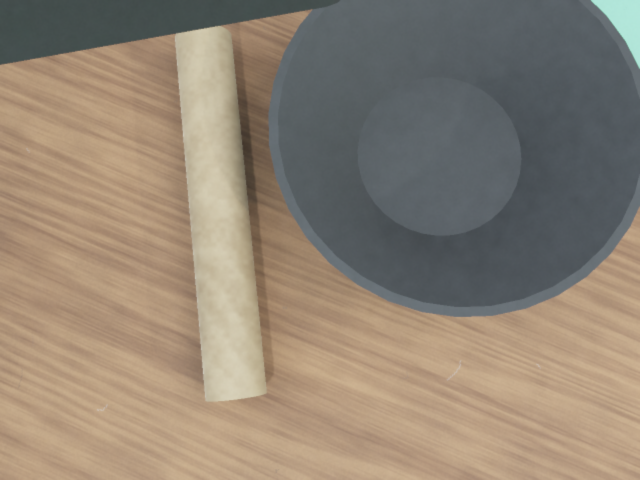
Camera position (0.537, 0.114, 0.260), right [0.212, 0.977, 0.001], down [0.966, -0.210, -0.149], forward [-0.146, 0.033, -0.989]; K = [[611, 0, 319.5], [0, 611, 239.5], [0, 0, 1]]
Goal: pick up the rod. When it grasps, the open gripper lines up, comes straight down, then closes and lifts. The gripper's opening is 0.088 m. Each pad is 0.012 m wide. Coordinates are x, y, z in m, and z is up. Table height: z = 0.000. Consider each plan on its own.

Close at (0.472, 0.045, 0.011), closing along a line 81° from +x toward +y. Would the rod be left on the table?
Yes

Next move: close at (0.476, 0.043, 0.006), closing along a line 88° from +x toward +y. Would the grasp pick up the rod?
No.
